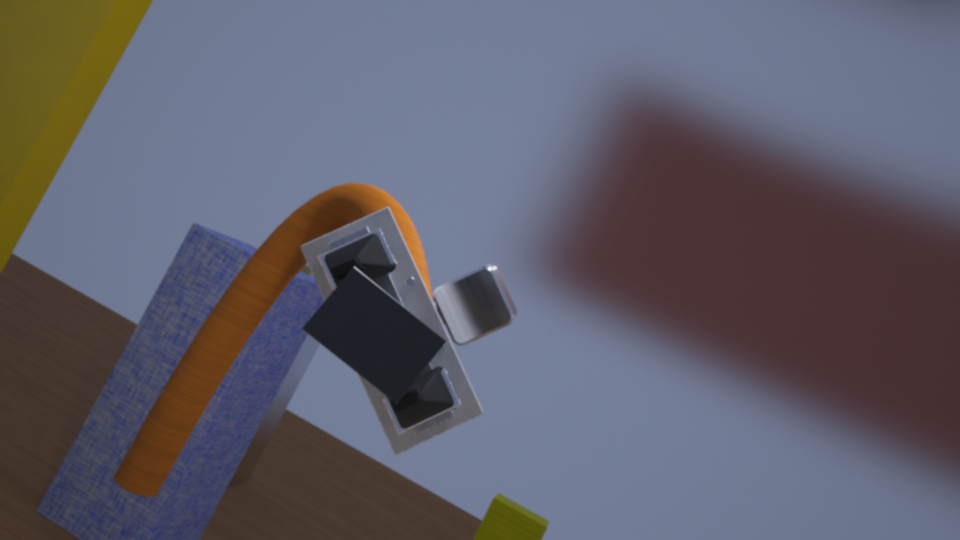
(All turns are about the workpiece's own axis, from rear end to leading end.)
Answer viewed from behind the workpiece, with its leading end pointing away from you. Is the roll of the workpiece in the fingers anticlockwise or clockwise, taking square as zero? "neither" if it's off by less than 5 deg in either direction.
Clockwise
